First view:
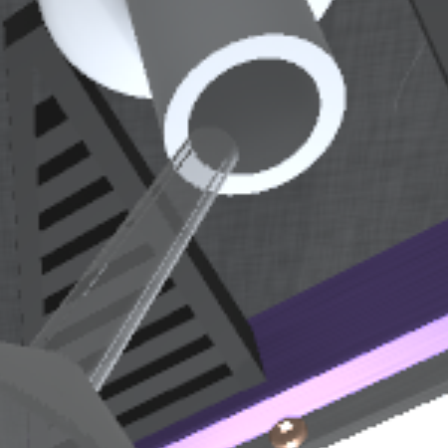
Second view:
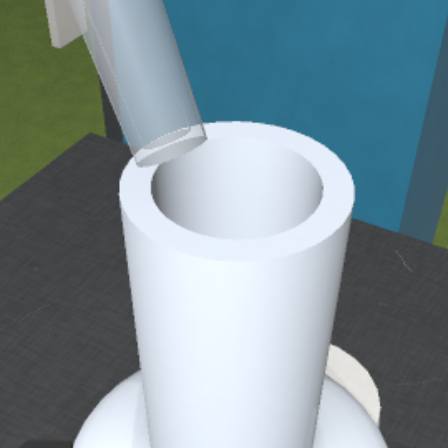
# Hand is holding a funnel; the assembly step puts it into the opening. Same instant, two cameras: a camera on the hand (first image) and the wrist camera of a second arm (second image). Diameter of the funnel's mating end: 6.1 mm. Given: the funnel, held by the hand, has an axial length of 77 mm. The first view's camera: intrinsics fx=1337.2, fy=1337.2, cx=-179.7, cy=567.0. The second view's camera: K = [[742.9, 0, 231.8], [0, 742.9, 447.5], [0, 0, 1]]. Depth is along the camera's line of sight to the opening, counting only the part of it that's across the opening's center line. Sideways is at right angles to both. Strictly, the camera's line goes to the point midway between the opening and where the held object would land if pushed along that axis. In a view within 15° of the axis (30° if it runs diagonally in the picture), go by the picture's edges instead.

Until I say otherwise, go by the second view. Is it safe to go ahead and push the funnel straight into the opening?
No. Swing the funnel's tail end 19.2° right and 20.1° toward the camera, pivoting on its tip. Shift the funnel 4.3 mm right. Then push it straight in.
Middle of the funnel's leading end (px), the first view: (210, 152)
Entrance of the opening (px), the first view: (253, 118)
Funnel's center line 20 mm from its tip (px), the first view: (135, 263)
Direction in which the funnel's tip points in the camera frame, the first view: [0.48, -0.64, 0.60]
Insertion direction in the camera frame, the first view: [0.02, -0.75, 0.66]
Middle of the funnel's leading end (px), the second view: (171, 151)
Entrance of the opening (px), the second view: (237, 184)
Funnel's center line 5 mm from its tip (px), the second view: (141, 70)
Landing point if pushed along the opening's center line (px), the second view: (173, 179)
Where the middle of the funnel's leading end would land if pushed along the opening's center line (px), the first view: (206, 140)

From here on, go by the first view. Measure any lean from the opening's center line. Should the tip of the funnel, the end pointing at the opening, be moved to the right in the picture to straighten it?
No

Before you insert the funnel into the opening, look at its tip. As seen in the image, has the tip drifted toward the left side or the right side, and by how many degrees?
The right side, 22.9 degrees
